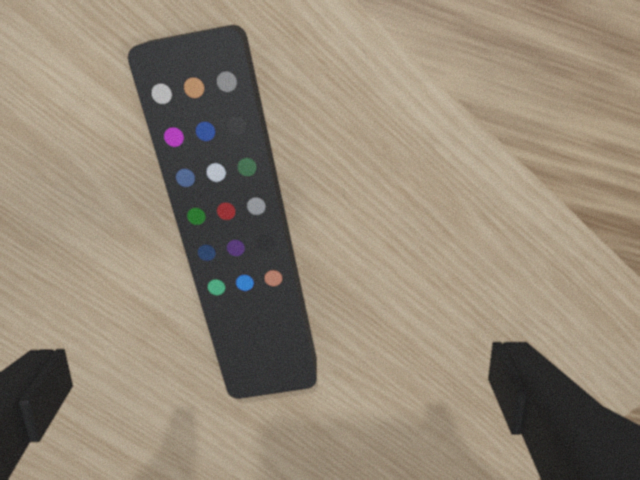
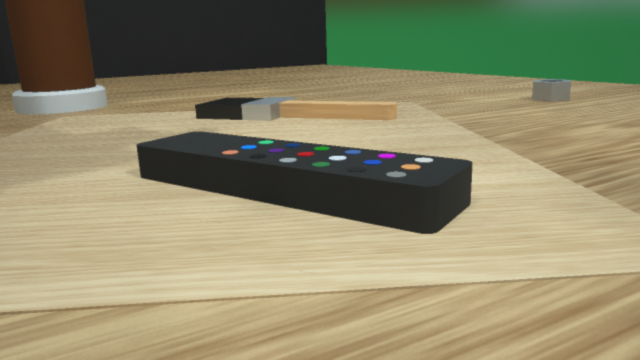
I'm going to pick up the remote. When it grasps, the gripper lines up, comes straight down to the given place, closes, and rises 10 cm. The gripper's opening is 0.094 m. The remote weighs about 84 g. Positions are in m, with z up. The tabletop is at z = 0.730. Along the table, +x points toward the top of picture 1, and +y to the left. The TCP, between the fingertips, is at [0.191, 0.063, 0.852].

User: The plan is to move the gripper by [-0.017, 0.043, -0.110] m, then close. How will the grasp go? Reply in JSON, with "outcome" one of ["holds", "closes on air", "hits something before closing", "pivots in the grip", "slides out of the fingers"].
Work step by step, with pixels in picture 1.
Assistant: Open fingertips: [75, 238] and [306, 234]
Their height above the table: 0.012 m
Way in: clear.
The fingers overlap it by 0.005 m from their tips.
Width at the pads: 0.041 m
Once gripped, the pads press on it about 5° from head-on.
Weight: about 84 g
Center of mass: [236, 230], 0.002 m horizontally from the middle of where it's gripped
The pads can hold that.
Answer: {"outcome": "holds"}

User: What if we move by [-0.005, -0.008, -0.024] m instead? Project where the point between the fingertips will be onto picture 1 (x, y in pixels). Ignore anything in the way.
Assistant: [315, 325]

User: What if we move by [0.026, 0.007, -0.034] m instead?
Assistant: [256, 202]
